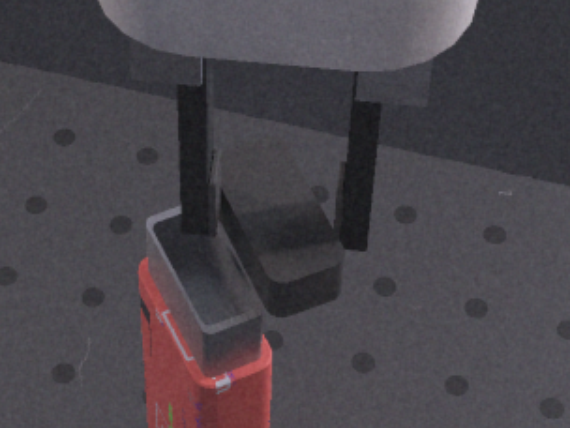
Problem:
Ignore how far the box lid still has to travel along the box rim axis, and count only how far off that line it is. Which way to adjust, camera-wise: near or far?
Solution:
Near.
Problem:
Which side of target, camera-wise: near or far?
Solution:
Far.
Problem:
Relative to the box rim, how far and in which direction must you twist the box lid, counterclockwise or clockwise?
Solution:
Twist it 2° counterclockwise.
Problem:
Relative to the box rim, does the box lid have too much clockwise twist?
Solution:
Yes.
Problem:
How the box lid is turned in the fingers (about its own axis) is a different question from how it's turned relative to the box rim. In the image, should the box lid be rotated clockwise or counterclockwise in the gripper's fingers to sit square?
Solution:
clockwise
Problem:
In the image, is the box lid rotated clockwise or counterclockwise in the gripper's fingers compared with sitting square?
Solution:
counterclockwise
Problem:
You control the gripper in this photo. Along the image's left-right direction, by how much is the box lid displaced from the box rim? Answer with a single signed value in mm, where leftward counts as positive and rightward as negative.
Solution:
-20 mm
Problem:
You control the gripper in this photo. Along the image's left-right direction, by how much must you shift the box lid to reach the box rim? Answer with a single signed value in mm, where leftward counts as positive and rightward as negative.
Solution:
+20 mm
